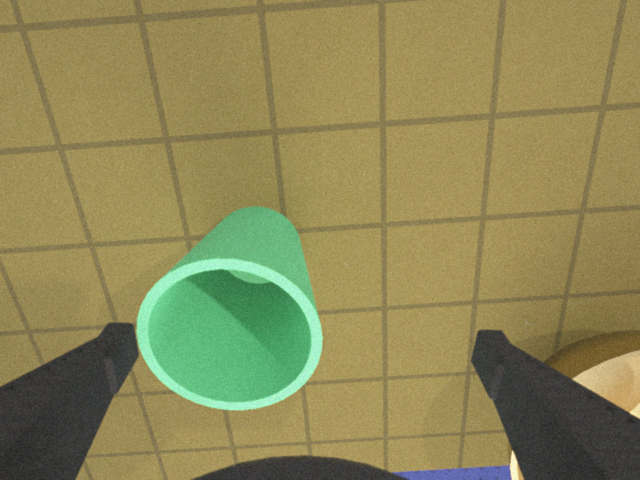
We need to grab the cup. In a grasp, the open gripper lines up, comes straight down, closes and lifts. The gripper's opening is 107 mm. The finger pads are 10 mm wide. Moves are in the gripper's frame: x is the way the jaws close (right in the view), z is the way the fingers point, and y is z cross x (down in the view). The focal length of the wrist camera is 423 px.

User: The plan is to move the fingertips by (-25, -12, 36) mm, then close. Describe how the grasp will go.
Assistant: It's held firmly, and lifts cleanly.

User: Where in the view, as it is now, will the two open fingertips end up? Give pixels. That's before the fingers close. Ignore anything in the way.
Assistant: (101, 254) and (382, 260)

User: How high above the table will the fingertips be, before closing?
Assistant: 39 mm
